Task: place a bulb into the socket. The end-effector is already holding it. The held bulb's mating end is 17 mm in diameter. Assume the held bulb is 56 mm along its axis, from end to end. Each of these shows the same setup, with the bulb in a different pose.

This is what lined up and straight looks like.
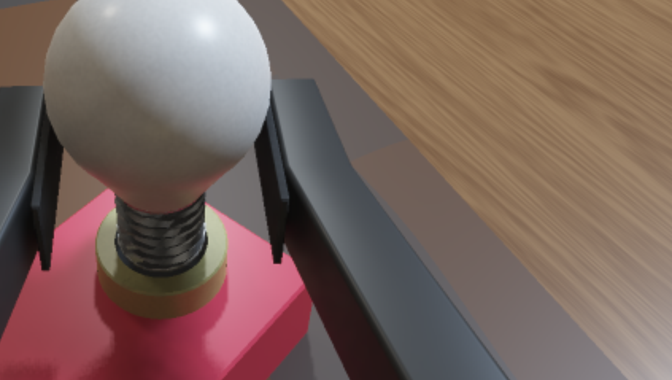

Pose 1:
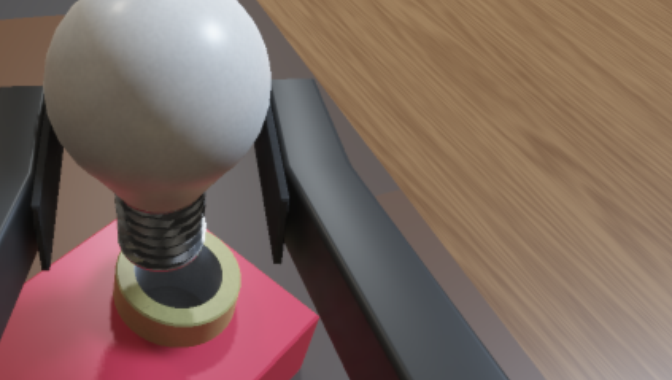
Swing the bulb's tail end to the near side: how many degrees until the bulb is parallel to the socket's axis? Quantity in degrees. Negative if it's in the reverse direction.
-1
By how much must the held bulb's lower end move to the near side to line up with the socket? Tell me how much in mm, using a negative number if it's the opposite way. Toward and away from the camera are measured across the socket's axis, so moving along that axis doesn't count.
-2
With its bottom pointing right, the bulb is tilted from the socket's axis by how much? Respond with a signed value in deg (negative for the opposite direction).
+6
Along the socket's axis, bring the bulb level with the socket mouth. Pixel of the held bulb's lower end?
(156,274)

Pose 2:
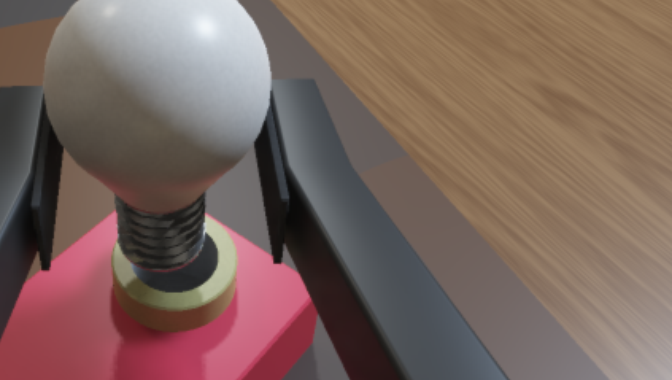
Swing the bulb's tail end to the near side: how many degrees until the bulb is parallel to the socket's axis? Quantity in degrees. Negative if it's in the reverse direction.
0
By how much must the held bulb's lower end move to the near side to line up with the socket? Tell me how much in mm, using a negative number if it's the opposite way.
-3
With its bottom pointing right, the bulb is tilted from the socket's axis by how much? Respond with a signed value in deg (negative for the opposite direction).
0
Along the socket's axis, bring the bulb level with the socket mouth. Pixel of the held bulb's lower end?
(162,268)

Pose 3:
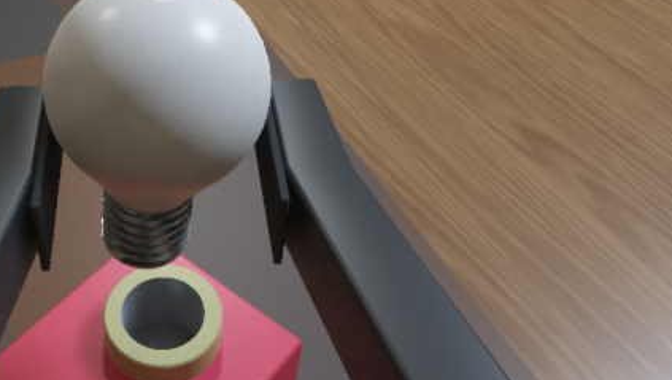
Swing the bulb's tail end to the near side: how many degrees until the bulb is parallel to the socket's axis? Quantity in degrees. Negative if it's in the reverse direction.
-1
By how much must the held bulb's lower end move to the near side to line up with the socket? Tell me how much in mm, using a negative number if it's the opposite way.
0
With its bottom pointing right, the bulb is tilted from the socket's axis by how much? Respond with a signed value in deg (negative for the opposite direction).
-5
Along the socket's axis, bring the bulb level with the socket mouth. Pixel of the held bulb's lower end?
(148,313)

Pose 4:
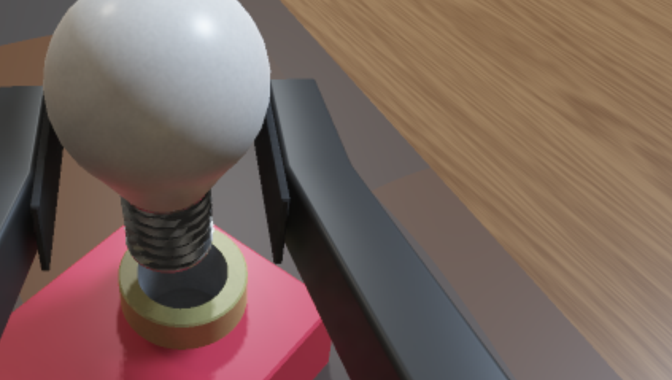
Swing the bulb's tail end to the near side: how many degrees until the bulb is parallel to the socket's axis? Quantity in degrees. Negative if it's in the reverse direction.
-1
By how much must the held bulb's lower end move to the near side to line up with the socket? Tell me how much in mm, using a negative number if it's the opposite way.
+1
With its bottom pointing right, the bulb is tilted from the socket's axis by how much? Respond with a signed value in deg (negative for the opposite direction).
+1
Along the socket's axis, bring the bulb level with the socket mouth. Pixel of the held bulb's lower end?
(171,267)
